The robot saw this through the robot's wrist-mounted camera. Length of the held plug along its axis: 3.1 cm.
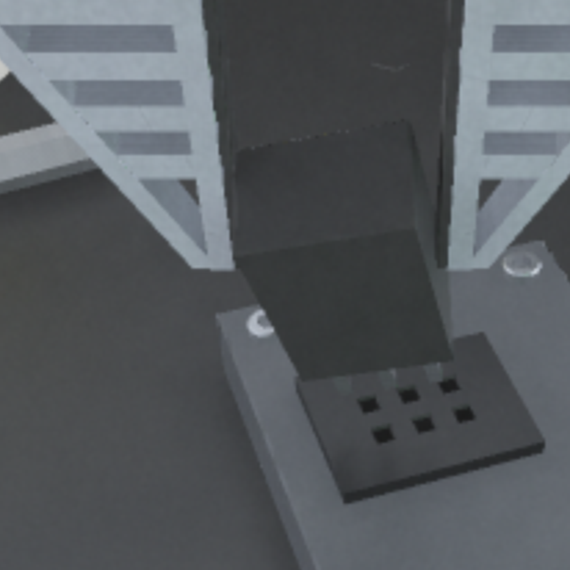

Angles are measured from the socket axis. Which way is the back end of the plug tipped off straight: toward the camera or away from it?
The back end is tipped toward the camera.
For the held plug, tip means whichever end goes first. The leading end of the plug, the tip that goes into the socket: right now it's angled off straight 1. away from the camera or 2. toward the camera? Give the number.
1
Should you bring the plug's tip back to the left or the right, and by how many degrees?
The left, 11°
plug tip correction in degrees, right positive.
-11
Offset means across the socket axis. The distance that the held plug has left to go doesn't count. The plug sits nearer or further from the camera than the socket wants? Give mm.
Nearer, 1.5 mm.
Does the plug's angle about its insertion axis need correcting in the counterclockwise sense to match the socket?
Yes.
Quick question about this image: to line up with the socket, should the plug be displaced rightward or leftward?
It should be displaced rightward.
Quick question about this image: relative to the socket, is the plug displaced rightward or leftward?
It's displaced leftward.
